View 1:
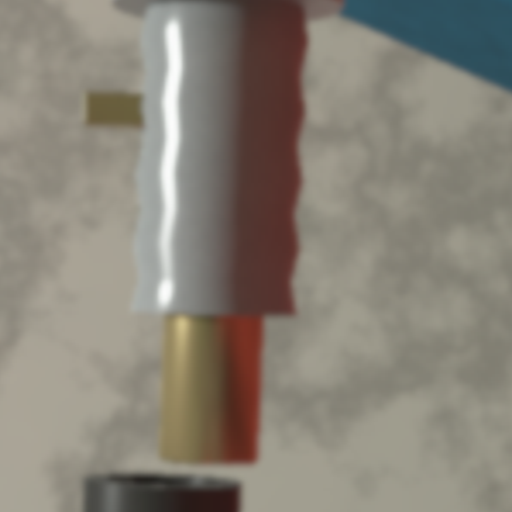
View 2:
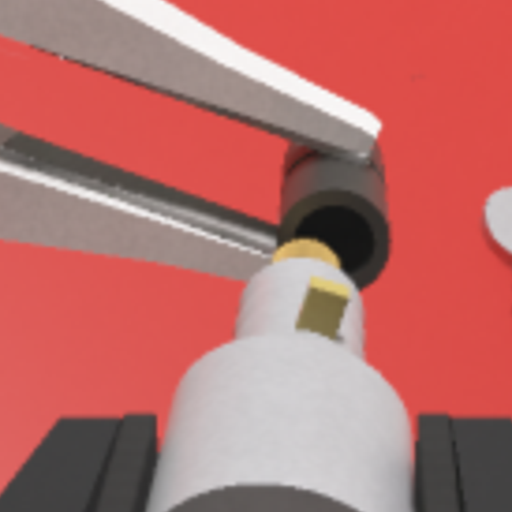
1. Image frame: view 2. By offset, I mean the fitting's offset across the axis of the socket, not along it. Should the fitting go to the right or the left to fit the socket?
It should go to the right.

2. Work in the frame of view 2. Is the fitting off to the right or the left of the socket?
It's off to the left.

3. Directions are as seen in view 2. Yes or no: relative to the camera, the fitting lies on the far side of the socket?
Yes

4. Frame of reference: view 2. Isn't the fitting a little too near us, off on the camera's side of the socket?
No

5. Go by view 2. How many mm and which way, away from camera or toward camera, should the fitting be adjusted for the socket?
2.3 mm toward the camera.
